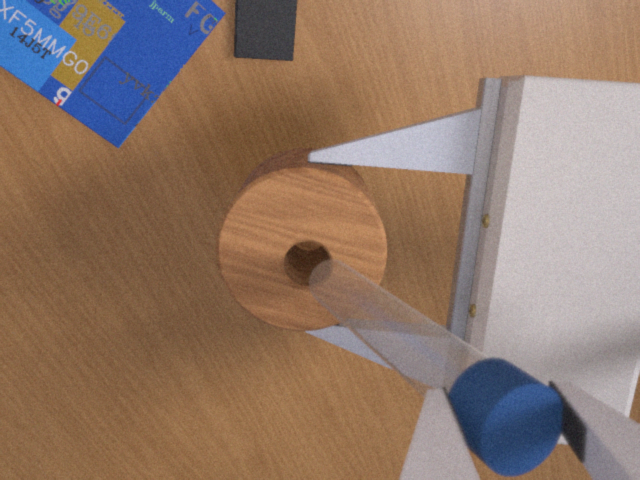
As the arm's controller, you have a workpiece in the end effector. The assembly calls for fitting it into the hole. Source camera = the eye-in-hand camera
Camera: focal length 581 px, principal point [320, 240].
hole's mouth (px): [307, 264]
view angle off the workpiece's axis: 27 degrees
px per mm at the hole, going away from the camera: 2.6

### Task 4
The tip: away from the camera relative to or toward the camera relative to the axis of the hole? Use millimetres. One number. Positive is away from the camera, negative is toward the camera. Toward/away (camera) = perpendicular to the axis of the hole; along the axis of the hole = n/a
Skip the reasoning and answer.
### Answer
+2.6

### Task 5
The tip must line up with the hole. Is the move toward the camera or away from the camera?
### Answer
toward
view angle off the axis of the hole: 19 degrees
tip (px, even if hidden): [329, 280]
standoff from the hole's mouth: 9.6 mm
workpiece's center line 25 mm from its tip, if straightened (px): [330, 309]

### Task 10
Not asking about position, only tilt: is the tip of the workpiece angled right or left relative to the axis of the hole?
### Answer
left

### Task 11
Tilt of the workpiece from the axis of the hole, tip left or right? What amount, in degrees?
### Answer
20 degrees left

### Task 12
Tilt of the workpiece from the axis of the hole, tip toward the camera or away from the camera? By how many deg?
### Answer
3 degrees away

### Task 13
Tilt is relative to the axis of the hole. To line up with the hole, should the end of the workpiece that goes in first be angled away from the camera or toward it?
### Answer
toward
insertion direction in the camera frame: [0.00, -0.28, 0.96]
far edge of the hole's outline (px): [307, 286]
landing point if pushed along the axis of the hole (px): [329, 271]
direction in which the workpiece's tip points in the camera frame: [-0.35, -0.22, 0.91]
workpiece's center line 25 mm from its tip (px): [358, 303]
